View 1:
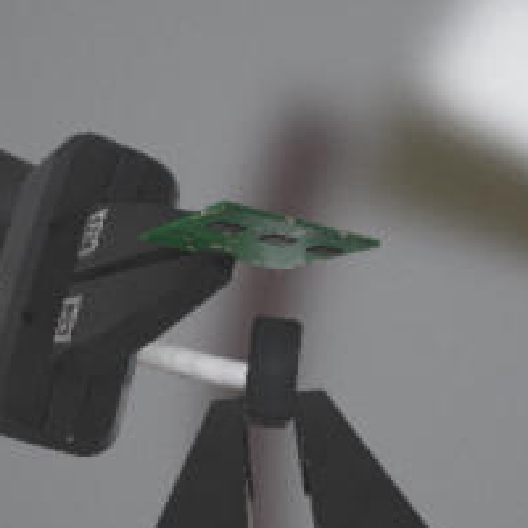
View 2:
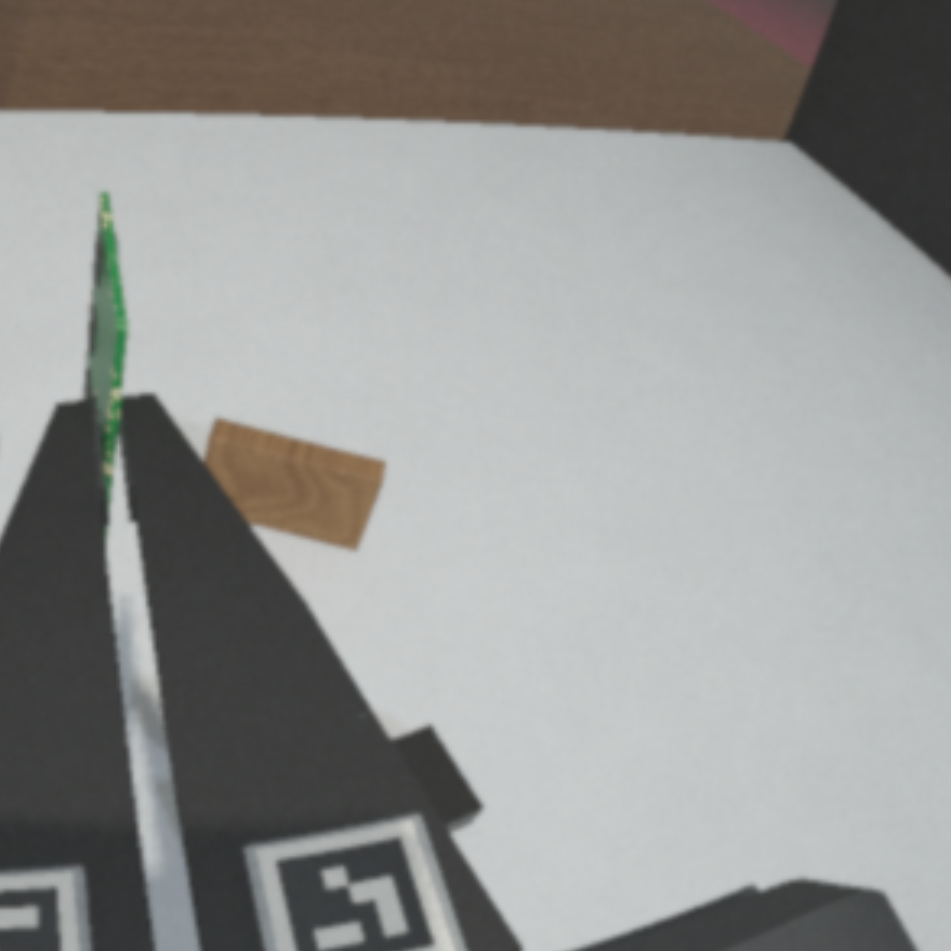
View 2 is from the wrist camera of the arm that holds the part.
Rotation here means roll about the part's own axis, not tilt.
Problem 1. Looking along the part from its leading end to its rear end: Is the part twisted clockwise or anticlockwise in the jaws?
anticlockwise
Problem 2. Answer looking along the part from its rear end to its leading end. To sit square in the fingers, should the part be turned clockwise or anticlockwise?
anticlockwise
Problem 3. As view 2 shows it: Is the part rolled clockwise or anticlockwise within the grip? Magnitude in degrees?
clockwise, 9.0 degrees
